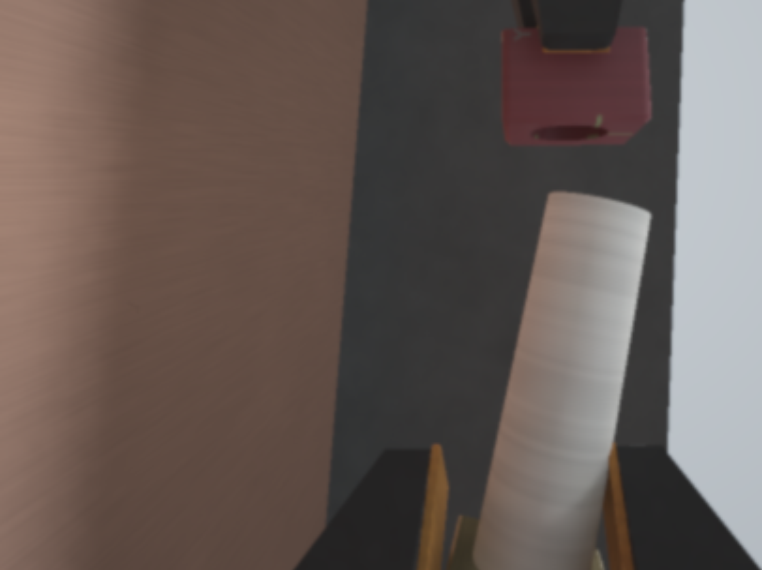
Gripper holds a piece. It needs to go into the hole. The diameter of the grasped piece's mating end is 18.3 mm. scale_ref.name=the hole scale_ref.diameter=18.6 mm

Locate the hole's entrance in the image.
[568, 133]

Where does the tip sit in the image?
[598, 205]

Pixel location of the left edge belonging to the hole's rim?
[529, 134]

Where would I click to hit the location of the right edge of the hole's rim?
[608, 132]

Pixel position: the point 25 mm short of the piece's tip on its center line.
[571, 349]

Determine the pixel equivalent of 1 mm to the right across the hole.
4.3

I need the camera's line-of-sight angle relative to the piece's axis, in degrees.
82

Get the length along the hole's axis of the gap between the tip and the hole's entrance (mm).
18.7

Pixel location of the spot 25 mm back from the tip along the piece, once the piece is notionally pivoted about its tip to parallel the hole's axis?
[604, 352]

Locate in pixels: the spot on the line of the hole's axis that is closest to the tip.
[570, 213]

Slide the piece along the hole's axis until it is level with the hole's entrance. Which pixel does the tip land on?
[594, 104]

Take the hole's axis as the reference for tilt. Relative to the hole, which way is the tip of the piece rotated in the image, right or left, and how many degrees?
Right, 13 degrees

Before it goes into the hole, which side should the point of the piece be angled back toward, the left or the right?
It should be angled back toward the left.

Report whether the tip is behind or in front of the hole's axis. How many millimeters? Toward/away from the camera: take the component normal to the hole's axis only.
Can't tell exactly from this view: somewhere between 32.0 mm in front and 22.0 mm in front. I'd look again from closer, or from another side.

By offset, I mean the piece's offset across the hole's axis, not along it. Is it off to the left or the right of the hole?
right

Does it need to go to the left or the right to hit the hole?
left
